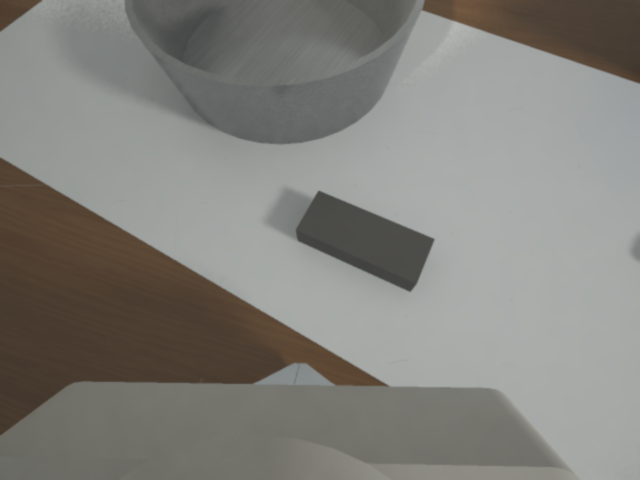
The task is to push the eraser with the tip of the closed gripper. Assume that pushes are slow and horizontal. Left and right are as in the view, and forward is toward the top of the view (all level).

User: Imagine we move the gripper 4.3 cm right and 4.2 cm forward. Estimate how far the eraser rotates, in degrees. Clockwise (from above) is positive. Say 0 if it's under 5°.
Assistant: -17

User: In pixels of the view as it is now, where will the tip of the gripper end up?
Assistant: [402, 266]
